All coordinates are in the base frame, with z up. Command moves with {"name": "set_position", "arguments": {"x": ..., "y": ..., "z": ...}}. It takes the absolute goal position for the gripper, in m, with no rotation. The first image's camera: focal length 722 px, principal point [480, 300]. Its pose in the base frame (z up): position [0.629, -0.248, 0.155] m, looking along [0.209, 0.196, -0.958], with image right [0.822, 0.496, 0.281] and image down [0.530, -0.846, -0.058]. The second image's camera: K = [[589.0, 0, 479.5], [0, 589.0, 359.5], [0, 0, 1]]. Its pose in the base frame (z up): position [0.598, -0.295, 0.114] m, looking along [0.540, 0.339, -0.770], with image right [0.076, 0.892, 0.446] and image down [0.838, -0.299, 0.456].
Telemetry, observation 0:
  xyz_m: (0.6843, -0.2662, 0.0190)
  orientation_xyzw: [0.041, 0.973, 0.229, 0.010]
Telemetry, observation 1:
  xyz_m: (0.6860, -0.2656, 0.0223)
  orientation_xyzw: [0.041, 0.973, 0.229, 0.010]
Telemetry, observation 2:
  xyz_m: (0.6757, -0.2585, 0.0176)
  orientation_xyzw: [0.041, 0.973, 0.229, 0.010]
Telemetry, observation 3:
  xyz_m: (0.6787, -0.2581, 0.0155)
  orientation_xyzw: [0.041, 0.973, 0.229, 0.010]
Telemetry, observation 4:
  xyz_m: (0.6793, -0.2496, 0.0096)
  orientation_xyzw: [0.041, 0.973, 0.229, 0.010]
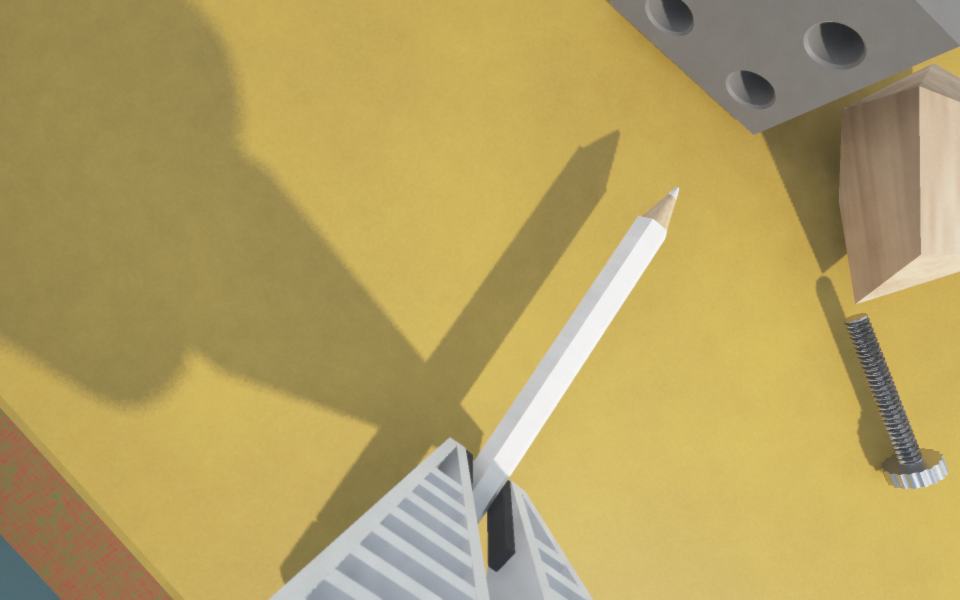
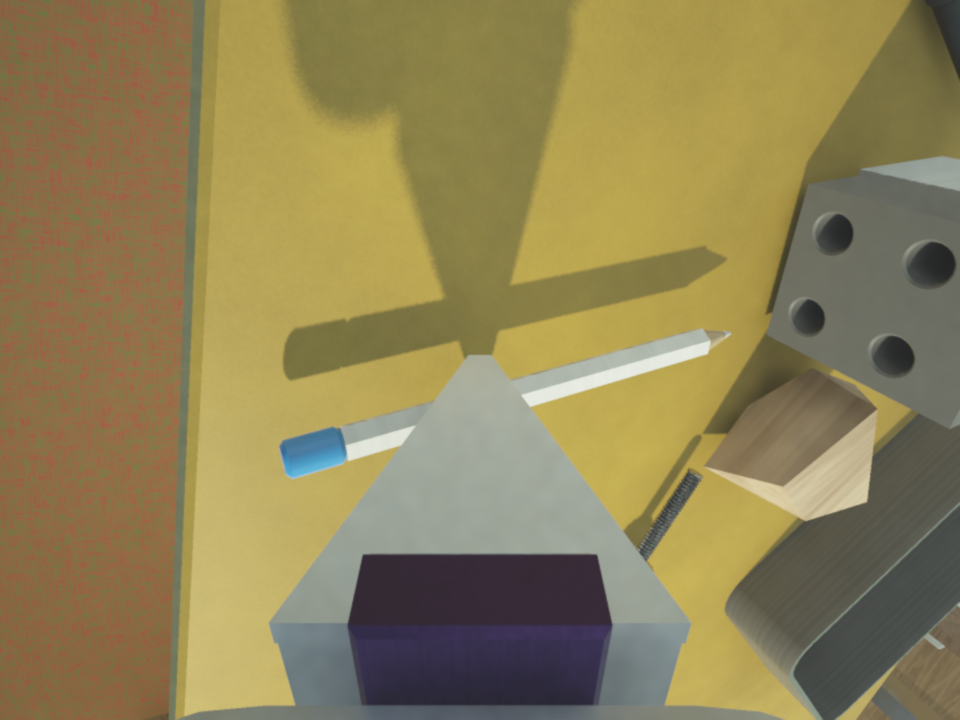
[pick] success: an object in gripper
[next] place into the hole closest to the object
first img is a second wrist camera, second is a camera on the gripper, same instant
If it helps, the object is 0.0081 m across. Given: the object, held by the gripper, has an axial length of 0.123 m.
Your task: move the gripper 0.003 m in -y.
{"name": "set_position", "arguments": {"x": 0.6793, "y": -0.2526, "z": 0.0096}}
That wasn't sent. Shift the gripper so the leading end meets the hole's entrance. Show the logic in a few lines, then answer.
Now at (0.6793, -0.2496, 0.0096)
Move by (0.0038, 0.0300, 0.0013)
x: 0.6793 + 0.0038 = 0.6831
y: -0.2496 + 0.0300 = -0.2196
z: 0.0096 + 0.0013 = 0.0109
=> {"name": "set_position", "arguments": {"x": 0.6831, "y": -0.2196, "z": 0.0109}}
